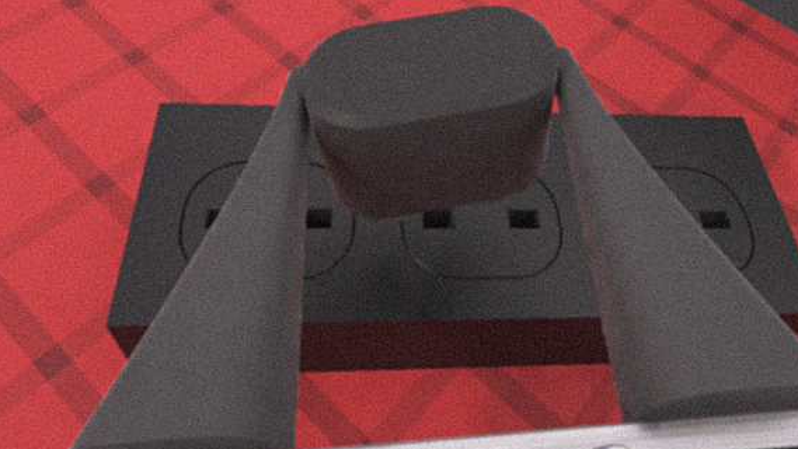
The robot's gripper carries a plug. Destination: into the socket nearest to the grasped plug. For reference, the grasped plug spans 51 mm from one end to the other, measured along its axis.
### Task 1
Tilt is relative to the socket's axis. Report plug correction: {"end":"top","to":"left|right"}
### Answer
{"end":"top","to":"right"}
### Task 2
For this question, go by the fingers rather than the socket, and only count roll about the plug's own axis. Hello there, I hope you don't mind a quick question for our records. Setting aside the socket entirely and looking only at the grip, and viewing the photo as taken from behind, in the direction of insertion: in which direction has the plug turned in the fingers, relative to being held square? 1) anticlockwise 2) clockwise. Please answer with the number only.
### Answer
1
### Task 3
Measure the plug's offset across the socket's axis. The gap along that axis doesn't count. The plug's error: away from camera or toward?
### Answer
Toward the camera.
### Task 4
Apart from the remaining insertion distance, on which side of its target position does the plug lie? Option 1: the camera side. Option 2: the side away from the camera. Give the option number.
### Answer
1
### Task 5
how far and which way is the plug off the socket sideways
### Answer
10 mm left
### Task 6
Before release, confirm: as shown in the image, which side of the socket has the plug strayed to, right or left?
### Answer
Left
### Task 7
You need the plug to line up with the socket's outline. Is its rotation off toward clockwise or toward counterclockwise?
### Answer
It's off toward counterclockwise.
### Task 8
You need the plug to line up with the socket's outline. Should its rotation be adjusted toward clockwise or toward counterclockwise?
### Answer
It should be adjusted toward clockwise.
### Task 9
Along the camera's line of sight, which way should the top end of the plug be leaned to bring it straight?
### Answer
Away from the camera
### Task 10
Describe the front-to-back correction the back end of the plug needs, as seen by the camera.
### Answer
Leaning away from the camera
